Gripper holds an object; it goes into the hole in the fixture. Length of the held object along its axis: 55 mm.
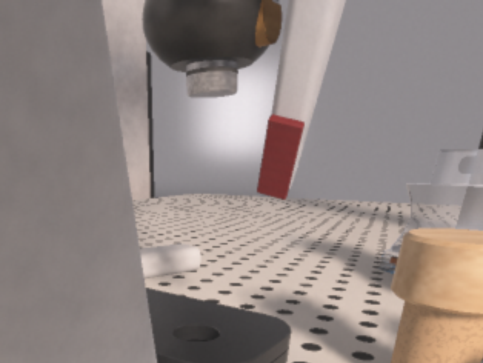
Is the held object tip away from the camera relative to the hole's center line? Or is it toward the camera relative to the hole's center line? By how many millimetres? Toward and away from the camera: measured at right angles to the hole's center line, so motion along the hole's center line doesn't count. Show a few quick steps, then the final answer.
Tip at [212, 94], hole at [196, 332]
Gap along the axis ≈ 59.5 mm
Pushed straight in, it lands at [204, 325]
Its miss has a component of 6.8 px away from the camera
Scale that way ≈ 1.17 px/mm
Offset = 6.8 / 1.17 = 5.8 mm
Final answer: Away, 5.8 mm
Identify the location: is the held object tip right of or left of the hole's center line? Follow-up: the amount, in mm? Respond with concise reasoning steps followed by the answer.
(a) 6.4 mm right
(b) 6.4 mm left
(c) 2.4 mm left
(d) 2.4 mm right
Tip at [212, 94], hole at [196, 332]
Gap along the axis ≈ 59.5 mm
Pushed straight in, it lands at [204, 325]
Its miss has a component of 8.0 px right
Scale that way ≈ 3.28 px/mm
Offset = 8.0 / 3.28 = 2.4 mm
Final answer: d
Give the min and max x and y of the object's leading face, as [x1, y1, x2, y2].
[188, 91, 236, 97]
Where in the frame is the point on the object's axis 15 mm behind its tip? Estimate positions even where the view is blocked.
[210, 13]
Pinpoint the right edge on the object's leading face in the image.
[236, 93]
